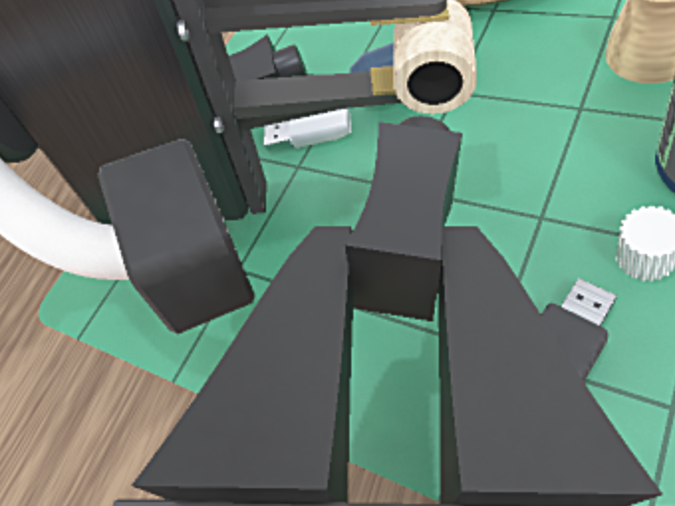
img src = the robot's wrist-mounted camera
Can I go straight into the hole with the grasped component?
No. Swing the grasped component's tail end 10° right, pivoting on its tip. Move the grasped component 3.3 mm right and 4.8 mm to the far side. Then guide it straight in.

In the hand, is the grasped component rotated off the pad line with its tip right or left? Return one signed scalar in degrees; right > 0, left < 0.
10

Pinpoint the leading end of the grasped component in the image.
[424, 137]

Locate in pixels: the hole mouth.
[435, 84]

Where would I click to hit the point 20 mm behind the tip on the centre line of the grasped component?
[411, 198]

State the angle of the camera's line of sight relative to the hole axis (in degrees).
41

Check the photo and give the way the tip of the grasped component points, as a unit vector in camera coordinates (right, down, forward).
[0.19, -0.84, 0.51]

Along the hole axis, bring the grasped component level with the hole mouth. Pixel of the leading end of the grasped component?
[422, 71]

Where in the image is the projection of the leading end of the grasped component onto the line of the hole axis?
[437, 149]
